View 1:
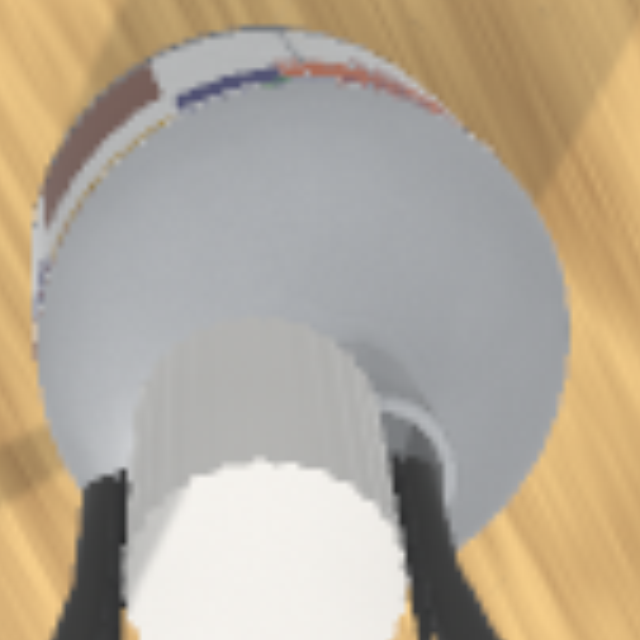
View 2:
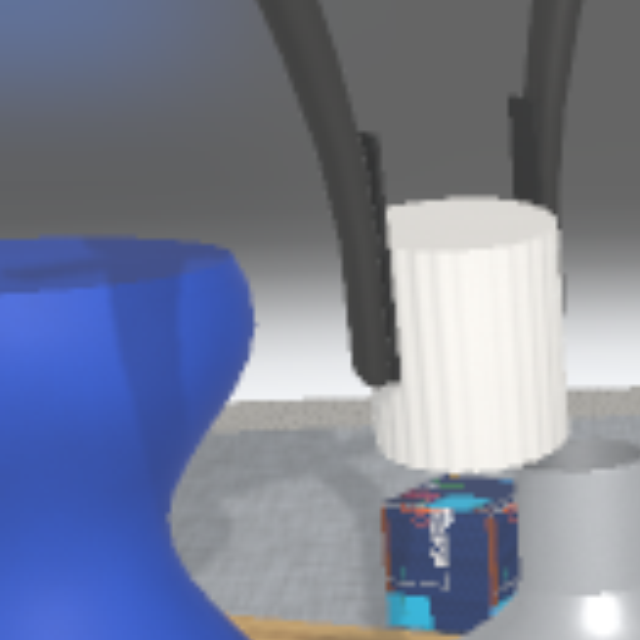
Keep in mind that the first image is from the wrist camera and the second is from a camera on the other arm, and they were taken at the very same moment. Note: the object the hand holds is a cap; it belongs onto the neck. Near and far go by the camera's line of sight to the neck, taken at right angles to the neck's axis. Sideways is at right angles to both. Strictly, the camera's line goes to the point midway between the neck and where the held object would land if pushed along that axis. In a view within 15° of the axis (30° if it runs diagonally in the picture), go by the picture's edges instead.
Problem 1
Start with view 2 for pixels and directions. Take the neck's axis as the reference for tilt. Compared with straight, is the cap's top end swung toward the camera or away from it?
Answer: The top end is swung toward the camera.

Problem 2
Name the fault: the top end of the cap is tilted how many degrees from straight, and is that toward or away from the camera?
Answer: 9 degrees toward the camera

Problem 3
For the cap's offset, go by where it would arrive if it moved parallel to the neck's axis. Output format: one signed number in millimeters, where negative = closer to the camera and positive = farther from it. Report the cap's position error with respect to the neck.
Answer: -1.6

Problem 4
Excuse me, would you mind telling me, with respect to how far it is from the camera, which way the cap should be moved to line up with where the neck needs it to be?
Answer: Farther from the camera

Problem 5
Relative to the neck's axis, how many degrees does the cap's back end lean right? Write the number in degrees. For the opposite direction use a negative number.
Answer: -1

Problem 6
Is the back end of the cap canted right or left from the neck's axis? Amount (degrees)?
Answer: left, 1 degree
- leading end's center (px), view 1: (256, 427)
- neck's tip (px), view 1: (369, 482)
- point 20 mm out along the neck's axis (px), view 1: (409, 566)
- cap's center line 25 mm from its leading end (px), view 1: (263, 562)
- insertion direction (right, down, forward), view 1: [-0.09, -0.22, 0.97]
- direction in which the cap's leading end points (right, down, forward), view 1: [0.02, -0.33, 0.94]
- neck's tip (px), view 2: (585, 453)
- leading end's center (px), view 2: (473, 436)
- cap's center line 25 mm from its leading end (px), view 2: (459, 254)
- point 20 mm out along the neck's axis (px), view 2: (579, 307)
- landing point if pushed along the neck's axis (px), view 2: (474, 461)
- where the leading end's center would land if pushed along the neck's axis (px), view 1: (251, 415)
